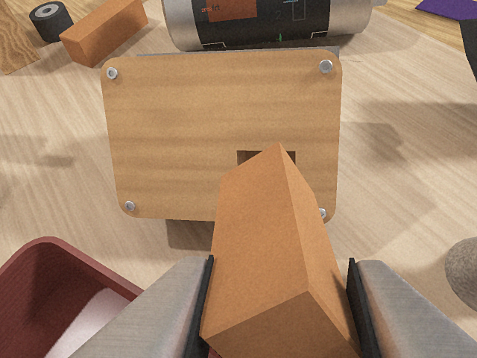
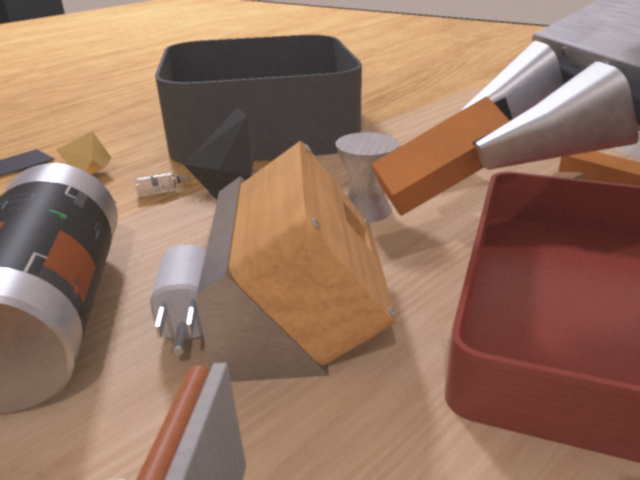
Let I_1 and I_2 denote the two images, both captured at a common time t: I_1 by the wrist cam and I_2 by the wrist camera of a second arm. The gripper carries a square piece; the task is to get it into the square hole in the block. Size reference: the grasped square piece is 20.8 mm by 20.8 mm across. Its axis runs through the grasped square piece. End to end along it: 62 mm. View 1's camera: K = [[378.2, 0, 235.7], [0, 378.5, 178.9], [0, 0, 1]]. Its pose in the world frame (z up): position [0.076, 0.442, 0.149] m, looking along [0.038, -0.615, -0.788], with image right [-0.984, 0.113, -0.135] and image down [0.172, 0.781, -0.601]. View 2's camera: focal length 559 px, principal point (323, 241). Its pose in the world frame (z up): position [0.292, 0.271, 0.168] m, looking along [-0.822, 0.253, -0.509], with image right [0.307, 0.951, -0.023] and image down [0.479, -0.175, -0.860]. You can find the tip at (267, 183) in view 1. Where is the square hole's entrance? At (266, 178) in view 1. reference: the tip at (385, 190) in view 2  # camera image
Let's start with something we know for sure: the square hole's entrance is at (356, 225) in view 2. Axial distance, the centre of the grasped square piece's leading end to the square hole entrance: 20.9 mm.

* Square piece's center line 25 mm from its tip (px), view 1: (272, 227)
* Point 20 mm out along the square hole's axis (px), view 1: (259, 198)
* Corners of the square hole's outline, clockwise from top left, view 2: (342, 199), (366, 229), (372, 251), (346, 220)
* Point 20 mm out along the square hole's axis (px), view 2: (391, 202)
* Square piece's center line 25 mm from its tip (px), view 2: (431, 163)
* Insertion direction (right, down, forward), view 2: [-0.81, 0.53, 0.25]
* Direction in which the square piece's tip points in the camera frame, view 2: [-0.86, 0.51, 0.06]
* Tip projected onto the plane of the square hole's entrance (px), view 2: (349, 214)
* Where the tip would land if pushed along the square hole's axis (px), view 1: (273, 165)
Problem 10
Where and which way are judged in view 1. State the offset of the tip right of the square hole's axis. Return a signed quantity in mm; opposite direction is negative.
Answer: 1.1
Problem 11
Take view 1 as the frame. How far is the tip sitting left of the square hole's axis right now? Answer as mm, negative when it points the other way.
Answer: -1.1
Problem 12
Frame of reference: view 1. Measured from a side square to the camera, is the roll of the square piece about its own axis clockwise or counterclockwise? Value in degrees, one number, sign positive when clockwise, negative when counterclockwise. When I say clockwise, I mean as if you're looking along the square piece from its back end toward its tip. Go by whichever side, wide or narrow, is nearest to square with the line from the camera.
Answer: -26.8
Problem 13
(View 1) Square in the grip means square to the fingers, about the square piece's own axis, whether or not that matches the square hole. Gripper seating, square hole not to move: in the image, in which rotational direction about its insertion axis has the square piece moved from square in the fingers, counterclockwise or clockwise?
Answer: Counterclockwise
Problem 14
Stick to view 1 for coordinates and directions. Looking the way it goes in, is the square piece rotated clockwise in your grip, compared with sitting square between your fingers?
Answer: No
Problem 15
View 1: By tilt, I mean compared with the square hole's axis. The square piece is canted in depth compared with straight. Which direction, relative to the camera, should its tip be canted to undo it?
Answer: Away from the camera
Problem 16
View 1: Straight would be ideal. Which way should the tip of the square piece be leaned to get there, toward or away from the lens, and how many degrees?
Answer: Away from the lens, 4.9°
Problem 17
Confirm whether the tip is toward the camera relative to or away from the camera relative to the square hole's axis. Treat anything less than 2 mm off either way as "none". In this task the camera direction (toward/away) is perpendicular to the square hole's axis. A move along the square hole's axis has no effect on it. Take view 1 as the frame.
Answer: Toward
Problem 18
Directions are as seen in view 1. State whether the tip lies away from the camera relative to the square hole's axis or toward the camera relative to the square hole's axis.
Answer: Toward
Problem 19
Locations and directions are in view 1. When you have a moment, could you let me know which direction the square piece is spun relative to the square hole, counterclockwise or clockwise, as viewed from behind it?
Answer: Counterclockwise
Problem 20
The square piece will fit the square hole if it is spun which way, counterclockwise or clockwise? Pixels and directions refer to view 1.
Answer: clockwise
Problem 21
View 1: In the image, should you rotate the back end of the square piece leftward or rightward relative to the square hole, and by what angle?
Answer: Leftward, 10.8°
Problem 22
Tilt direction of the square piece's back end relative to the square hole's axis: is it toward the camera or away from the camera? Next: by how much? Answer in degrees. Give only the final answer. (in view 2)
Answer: Away, 11.4°
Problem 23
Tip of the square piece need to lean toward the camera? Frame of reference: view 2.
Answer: No
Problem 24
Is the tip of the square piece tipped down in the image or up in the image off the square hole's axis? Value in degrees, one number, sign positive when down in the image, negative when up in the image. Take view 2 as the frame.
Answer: -3.1
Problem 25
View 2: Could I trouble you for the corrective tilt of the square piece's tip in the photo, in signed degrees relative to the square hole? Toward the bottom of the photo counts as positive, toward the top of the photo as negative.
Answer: +3.1°
